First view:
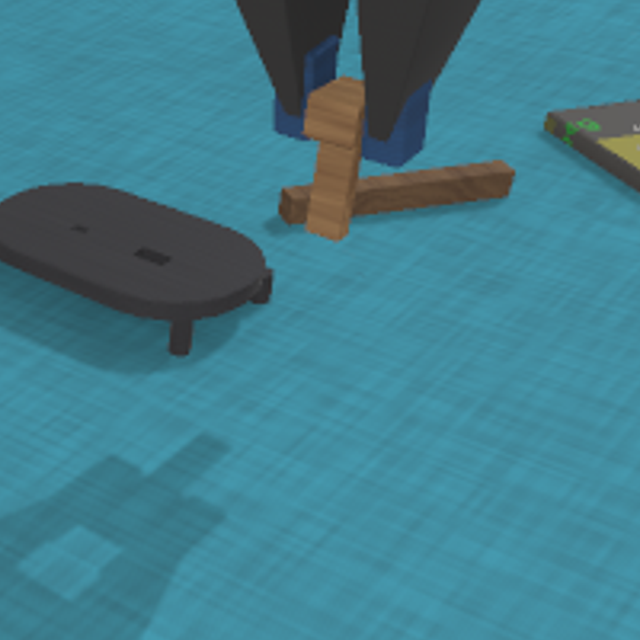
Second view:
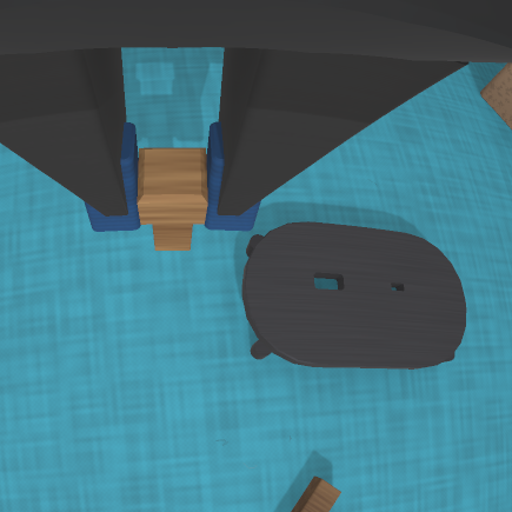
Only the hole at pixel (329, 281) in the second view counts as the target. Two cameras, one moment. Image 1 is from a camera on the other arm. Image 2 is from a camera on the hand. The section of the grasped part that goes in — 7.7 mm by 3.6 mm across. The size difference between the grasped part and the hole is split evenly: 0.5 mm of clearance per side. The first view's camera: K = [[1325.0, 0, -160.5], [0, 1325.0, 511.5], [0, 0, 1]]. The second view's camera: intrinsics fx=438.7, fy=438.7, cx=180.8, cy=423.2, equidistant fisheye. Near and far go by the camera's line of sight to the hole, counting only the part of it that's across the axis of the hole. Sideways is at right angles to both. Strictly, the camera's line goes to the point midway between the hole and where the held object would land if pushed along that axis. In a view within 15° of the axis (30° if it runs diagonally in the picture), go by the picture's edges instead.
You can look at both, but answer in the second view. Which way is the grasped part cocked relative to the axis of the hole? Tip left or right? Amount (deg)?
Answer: 0 deg
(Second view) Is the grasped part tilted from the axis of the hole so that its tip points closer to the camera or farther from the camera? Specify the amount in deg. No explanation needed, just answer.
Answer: 0 deg
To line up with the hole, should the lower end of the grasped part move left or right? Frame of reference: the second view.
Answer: Right
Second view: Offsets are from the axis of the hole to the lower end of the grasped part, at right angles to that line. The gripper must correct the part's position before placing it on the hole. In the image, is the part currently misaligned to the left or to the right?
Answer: To the left
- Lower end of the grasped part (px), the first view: (326, 234)
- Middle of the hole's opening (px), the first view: (152, 256)
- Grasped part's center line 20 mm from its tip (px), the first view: (342, 139)
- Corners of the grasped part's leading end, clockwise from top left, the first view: (304, 231), (314, 225), (347, 236), (337, 243)
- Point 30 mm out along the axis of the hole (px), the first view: (162, 132)
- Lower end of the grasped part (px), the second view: (172, 243)
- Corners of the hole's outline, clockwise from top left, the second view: (313, 272), (343, 274), (344, 290), (314, 288)
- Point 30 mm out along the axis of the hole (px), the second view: (375, 240)
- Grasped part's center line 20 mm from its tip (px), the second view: (172, 201)
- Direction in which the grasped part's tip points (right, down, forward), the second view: [-0.02, -0.01, 1.00]
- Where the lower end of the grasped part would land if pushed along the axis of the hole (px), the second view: (172, 272)
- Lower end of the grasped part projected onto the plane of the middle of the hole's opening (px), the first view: (311, 320)
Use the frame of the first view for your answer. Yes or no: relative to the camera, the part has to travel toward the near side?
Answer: No
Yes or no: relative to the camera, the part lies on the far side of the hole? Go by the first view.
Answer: No
